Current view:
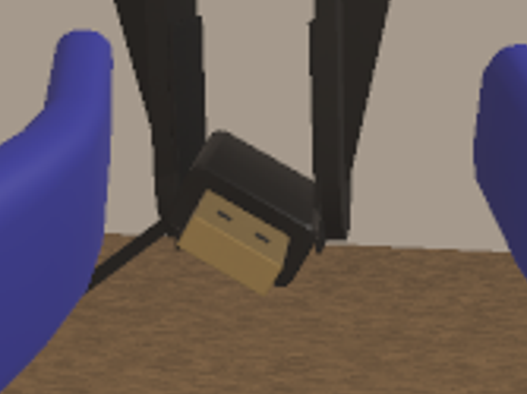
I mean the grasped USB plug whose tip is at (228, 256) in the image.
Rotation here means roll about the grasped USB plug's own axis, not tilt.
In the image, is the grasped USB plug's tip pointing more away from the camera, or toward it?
Toward
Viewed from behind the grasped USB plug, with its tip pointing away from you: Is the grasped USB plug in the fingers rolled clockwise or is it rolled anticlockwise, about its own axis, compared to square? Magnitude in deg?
Anticlockwise, 31°
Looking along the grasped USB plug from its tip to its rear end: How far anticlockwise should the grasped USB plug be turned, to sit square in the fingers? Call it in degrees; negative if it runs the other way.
31
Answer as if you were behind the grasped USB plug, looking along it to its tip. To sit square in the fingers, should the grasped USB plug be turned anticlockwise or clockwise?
Clockwise
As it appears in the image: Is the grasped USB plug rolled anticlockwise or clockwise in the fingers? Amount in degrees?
Clockwise, 31°
